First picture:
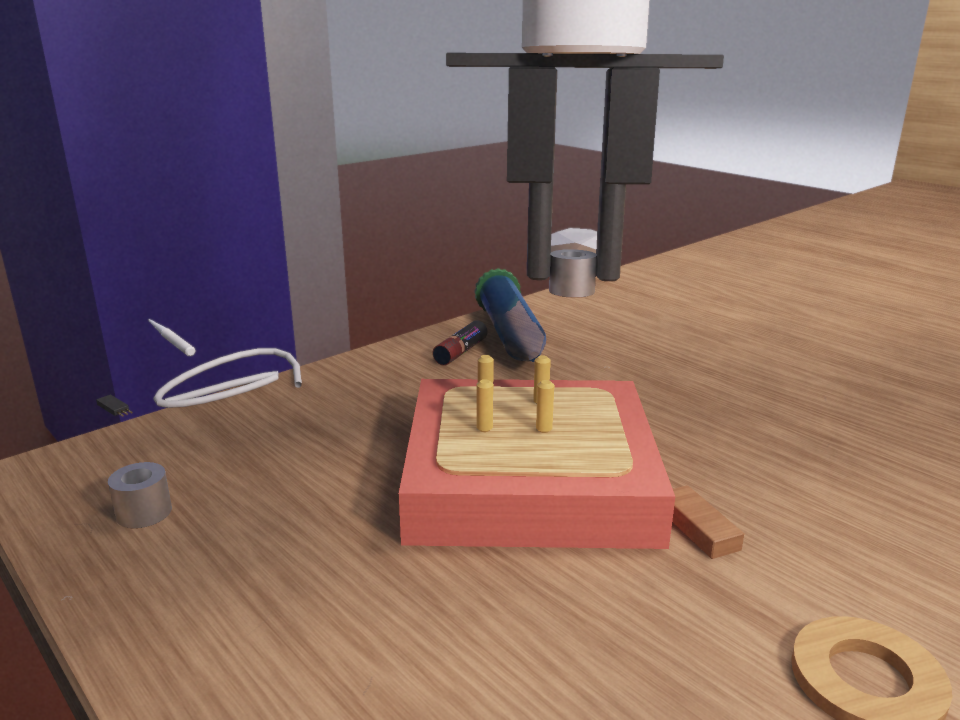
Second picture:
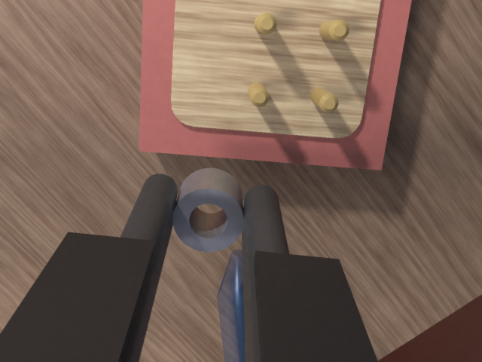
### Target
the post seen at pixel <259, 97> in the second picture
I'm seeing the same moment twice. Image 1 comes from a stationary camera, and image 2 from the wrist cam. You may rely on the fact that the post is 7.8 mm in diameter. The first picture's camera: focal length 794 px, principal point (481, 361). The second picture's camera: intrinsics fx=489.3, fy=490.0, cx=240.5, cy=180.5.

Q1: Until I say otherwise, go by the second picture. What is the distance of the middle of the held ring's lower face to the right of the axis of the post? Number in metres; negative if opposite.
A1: -0.0194
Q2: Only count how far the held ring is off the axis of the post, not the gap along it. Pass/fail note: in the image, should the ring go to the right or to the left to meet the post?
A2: To the right
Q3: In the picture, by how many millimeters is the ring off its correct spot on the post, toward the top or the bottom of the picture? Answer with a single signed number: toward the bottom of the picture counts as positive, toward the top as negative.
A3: +34.2 mm
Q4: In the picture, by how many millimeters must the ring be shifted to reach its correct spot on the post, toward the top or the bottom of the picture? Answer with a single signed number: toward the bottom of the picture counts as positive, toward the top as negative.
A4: -34.2 mm
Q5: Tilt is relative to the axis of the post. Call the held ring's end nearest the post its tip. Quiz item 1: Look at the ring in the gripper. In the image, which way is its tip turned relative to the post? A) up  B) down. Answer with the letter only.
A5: A
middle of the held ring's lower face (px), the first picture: (571, 291)
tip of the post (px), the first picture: (542, 357)
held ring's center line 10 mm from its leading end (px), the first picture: (572, 273)
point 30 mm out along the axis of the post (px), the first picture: (545, 299)
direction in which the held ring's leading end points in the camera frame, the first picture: [-0.01, 0.94, 0.34]
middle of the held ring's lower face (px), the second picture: (210, 197)
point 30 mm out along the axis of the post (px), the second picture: (265, 109)
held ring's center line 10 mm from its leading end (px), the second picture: (209, 208)
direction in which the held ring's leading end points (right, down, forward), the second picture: [-0.02, -0.37, 0.93]
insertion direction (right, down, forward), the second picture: [-0.02, -0.29, 0.96]
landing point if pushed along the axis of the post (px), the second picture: (212, 180)
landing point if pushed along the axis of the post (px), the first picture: (569, 330)
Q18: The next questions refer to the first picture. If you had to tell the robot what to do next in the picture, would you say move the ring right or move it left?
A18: I'd say move it left.
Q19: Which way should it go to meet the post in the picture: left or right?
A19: Left
